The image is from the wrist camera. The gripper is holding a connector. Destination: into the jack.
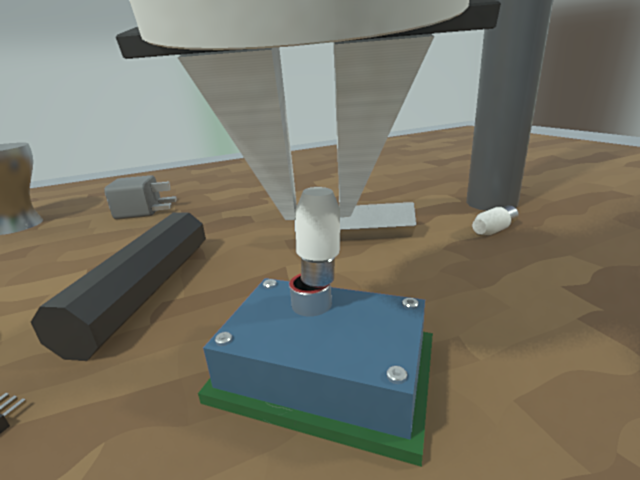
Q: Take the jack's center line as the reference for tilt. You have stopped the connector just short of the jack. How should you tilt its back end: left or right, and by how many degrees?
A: Left, 4°
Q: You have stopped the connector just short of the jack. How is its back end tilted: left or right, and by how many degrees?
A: Right, 4°
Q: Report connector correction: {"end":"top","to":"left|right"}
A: {"end":"top","to":"left"}
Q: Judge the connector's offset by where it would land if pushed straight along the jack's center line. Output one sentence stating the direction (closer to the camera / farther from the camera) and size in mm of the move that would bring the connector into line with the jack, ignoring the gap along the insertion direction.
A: Move it 2.4 mm farther from the camera.
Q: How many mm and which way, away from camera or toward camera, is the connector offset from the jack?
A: 2.4 mm toward the camera.
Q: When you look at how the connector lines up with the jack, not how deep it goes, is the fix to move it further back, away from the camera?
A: Yes
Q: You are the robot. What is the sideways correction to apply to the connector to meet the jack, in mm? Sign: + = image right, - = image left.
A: -3.3 mm
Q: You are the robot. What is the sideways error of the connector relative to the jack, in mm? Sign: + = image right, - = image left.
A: +3.3 mm
